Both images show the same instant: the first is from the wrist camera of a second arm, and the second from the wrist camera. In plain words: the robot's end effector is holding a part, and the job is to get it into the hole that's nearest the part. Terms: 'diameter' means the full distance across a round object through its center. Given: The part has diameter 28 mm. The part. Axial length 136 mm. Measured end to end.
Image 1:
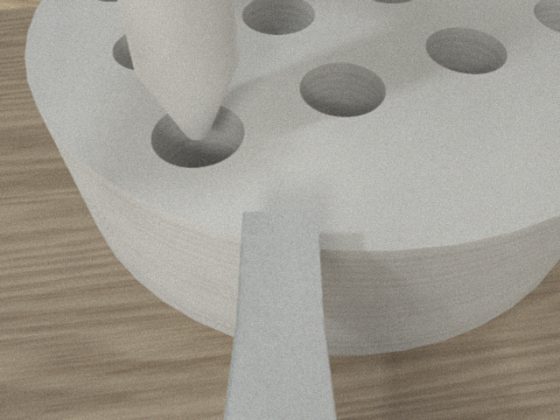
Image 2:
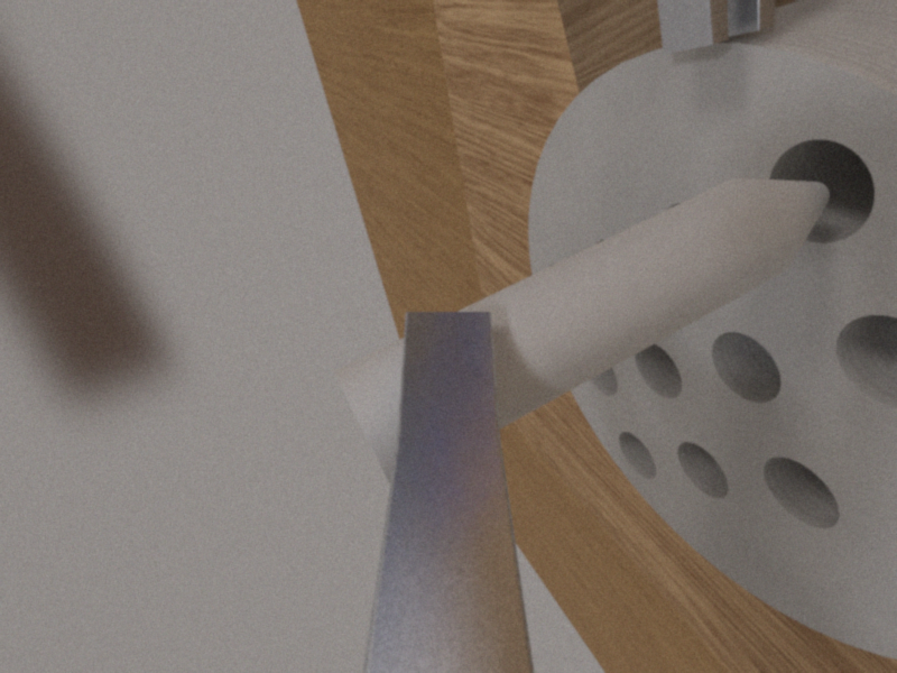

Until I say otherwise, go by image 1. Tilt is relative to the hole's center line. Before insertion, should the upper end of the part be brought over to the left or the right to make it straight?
left
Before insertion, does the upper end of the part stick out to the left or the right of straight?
right
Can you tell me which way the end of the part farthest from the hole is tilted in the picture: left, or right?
Right
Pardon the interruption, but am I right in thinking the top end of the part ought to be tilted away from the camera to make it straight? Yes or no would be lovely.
No
